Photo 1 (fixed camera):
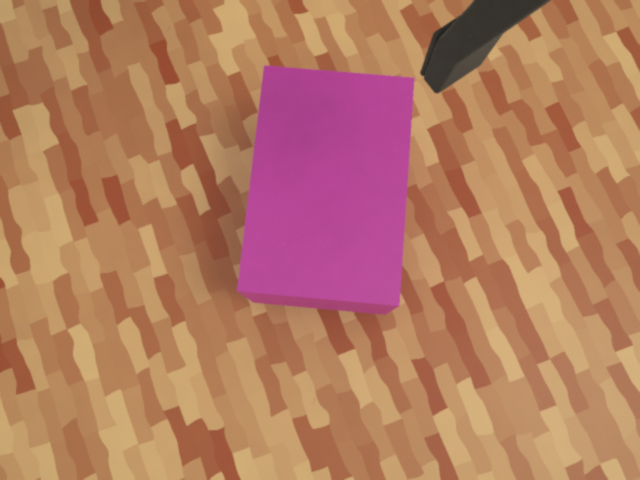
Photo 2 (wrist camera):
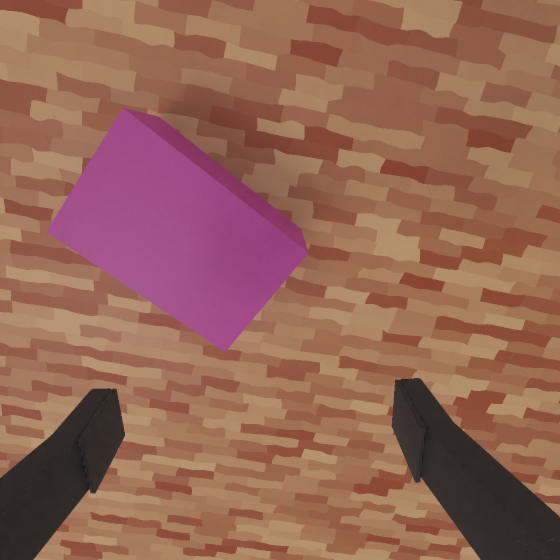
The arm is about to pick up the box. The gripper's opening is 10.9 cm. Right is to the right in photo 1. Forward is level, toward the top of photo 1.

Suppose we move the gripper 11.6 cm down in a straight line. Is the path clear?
No.
